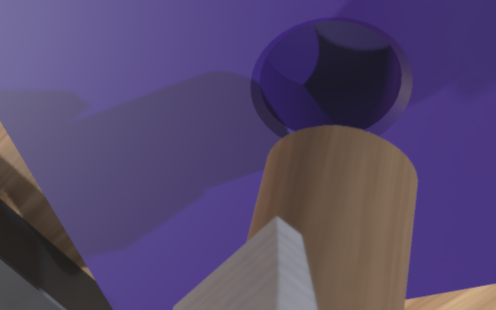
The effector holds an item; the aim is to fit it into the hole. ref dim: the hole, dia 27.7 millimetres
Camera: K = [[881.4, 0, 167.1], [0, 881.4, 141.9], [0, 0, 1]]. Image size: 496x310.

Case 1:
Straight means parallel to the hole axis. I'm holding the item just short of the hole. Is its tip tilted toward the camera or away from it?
Toward the camera.
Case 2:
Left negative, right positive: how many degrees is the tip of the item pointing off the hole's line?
12°
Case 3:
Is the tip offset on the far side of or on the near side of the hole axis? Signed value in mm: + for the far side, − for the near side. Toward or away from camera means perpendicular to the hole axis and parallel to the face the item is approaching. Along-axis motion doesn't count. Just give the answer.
3
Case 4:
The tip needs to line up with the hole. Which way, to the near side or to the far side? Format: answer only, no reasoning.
Near side
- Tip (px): (341, 167)
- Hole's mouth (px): (330, 87)
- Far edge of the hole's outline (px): (335, 143)
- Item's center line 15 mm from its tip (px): (329, 236)
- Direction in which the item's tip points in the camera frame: [0.26, -0.75, 0.61]
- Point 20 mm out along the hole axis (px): (335, 150)
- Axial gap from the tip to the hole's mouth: 21 mm
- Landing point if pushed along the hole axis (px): (335, 99)
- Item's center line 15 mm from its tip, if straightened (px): (347, 225)
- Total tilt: 16°
